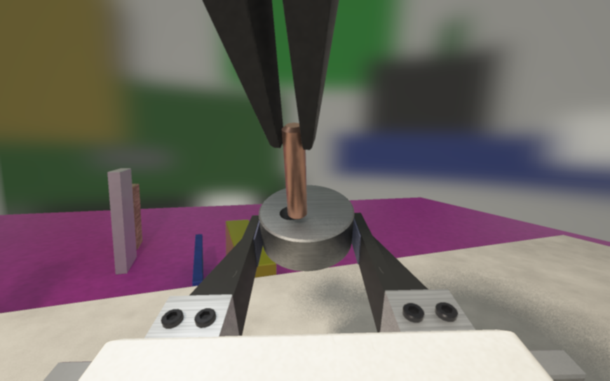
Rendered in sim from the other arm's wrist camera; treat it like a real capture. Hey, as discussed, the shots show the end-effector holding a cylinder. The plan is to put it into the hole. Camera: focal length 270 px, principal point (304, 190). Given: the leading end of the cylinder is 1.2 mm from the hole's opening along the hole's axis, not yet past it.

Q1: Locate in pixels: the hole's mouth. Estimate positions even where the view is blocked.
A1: (291, 212)
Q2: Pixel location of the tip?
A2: (297, 215)
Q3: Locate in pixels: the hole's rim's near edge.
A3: (291, 220)
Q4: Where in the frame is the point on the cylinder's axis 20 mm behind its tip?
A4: (295, 171)
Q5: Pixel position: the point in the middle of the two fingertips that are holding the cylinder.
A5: (293, 145)
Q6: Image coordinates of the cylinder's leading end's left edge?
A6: (291, 215)
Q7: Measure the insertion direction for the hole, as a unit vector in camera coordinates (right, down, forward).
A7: [0.02, 0.85, 0.53]
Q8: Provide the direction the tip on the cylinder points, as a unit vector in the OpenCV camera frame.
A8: [0.02, 0.85, 0.53]
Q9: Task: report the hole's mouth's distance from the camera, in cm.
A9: 11.3 cm
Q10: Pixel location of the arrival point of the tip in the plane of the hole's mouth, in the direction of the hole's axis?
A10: (297, 217)
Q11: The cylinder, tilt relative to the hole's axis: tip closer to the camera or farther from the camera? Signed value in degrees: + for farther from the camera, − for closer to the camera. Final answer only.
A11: 0
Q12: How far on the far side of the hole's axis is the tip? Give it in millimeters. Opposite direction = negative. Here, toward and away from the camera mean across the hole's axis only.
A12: -3.7
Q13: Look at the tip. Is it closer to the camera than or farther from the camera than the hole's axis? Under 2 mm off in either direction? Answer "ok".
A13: Closer
